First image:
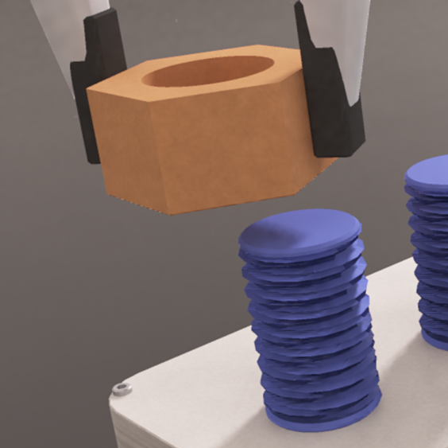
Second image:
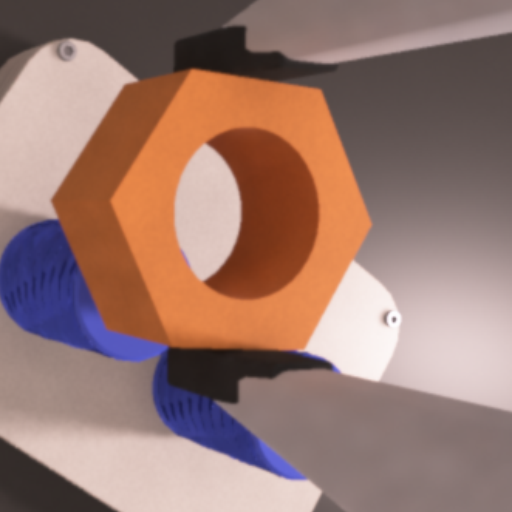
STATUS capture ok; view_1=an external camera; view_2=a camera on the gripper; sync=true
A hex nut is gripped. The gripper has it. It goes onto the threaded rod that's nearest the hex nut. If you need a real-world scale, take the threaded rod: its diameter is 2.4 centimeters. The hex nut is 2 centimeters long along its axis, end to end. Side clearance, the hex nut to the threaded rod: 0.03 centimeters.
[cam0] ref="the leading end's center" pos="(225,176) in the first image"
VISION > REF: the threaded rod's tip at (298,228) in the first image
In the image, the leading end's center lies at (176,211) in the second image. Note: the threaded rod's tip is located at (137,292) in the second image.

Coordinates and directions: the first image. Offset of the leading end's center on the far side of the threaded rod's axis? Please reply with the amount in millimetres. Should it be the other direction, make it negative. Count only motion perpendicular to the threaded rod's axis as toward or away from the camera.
6.7
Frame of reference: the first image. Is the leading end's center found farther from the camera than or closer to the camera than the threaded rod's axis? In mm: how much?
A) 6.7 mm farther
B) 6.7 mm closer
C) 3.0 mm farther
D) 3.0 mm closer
A
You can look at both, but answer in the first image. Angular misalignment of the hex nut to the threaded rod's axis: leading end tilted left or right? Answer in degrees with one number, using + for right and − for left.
0.0
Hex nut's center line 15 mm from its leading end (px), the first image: (212,99)
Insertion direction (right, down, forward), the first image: [0.11, 0.93, 0.34]
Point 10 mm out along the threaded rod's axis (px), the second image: (167,298)
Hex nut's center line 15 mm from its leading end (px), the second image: (228,212)
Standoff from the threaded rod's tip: 10.1 mm
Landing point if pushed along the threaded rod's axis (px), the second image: (145,210)
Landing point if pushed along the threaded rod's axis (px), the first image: (233,226)
